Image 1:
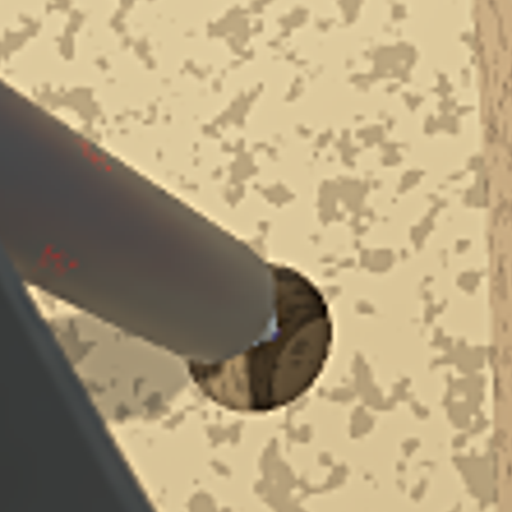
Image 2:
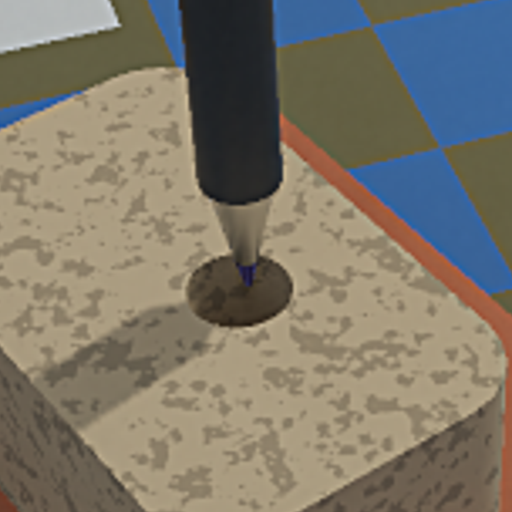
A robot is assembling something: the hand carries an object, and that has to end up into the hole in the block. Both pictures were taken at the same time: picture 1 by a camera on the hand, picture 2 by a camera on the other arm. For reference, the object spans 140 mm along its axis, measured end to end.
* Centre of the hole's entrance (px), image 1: [257, 337]
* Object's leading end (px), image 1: [273, 333]
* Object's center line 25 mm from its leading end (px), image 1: [181, 282]
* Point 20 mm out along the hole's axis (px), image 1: [183, 298]
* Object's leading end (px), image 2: [248, 283]
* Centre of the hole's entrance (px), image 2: [239, 289]
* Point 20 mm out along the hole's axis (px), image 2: [228, 164]
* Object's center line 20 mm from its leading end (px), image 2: [238, 157]
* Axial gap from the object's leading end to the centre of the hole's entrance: 0.2 mm
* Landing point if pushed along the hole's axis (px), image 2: [248, 284]
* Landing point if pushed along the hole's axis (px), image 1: [273, 334]
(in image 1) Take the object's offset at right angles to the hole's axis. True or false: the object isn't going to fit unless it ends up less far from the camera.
False
